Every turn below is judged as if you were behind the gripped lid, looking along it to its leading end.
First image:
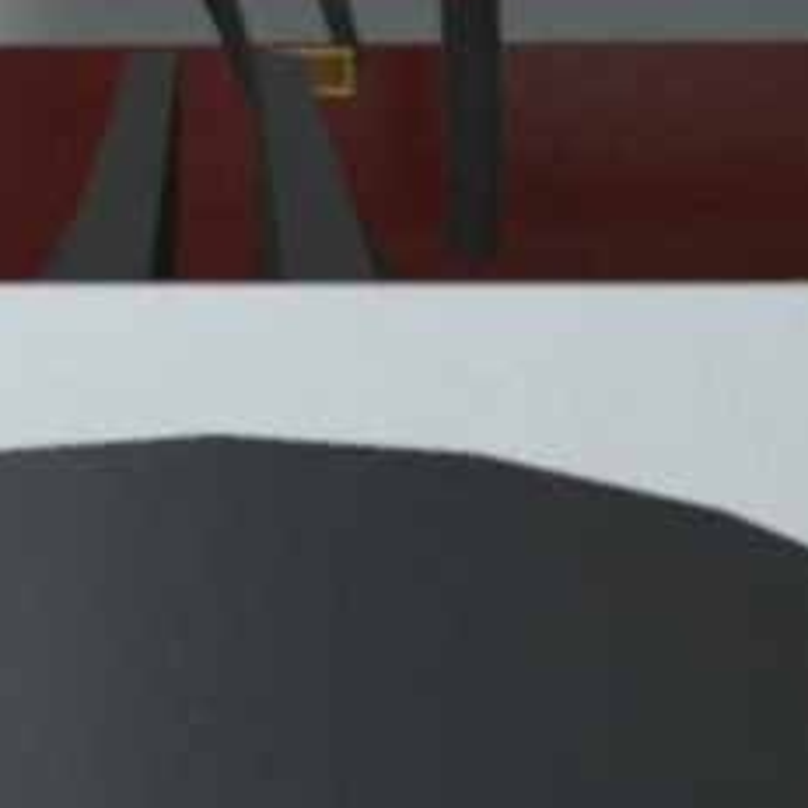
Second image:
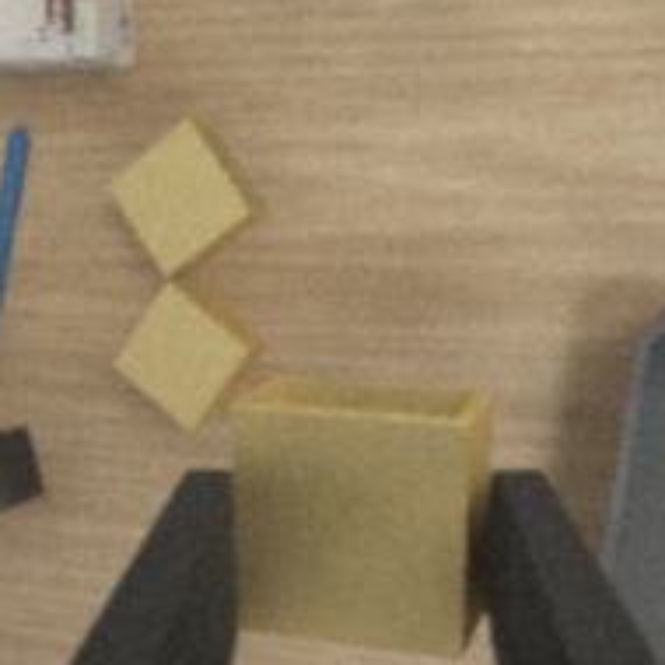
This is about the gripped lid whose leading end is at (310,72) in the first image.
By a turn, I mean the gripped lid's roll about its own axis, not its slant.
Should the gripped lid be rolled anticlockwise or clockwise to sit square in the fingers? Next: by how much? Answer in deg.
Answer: 17° clockwise
